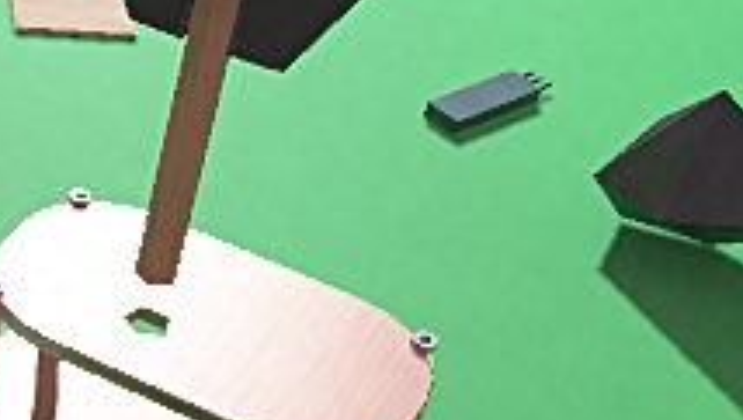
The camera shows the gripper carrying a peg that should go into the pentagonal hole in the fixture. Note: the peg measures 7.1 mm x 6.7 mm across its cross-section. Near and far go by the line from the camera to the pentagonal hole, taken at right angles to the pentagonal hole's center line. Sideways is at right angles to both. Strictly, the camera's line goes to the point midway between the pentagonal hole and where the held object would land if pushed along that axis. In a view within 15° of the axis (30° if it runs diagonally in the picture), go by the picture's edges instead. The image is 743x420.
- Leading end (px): (156, 276)
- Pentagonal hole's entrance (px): (147, 322)
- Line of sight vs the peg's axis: 53°
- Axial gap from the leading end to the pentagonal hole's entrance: 10.9 mm
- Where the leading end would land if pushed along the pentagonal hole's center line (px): (143, 326)
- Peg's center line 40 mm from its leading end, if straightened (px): (211, 71)
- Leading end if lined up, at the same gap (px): (161, 271)
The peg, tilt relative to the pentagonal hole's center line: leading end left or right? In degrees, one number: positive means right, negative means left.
1
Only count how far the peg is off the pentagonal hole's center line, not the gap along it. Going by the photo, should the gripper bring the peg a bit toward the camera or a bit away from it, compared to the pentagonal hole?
A bit away from the camera, 1.4 mm.
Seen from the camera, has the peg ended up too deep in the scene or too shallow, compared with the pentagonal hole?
Too shallow
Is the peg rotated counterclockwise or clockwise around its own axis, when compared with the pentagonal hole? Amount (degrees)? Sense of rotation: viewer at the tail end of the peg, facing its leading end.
Unclear from this view: somewhere between 24° clockwise and 7° counterclockwise. I'd look again from closer, or from another side.
